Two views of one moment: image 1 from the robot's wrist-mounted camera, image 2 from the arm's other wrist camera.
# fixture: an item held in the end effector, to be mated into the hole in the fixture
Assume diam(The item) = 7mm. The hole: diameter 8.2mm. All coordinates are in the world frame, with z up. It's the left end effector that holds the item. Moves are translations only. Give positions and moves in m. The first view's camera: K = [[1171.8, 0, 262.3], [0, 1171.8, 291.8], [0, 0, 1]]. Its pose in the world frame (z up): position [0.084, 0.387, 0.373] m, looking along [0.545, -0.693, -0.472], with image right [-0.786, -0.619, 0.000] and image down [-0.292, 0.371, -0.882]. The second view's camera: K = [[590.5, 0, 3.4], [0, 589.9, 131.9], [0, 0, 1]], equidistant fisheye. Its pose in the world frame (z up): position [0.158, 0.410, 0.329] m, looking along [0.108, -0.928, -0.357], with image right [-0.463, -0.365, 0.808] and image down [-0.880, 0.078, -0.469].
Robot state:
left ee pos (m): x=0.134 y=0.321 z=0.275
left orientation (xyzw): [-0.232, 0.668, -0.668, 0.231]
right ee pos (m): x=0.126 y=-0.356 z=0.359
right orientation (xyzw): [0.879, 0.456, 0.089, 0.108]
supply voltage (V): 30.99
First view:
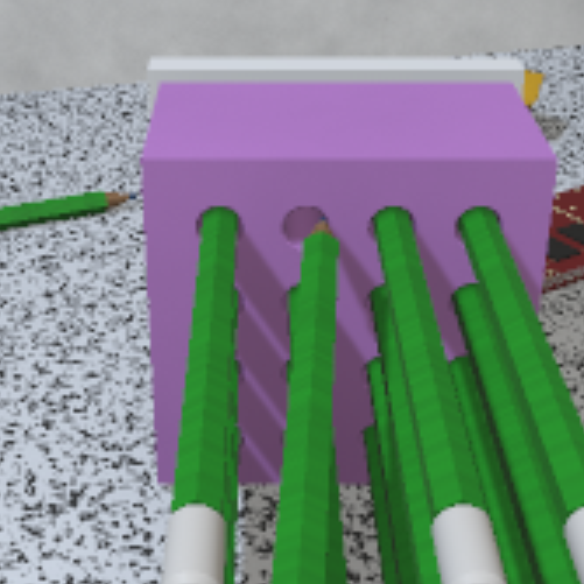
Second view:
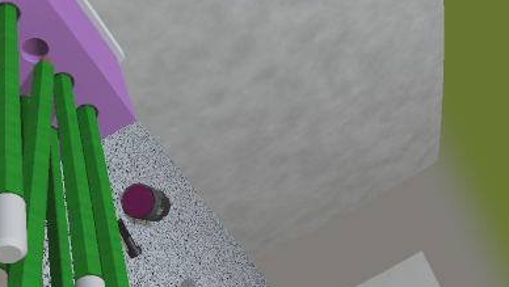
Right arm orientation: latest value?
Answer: [0.879, 0.456, 0.089, 0.108]
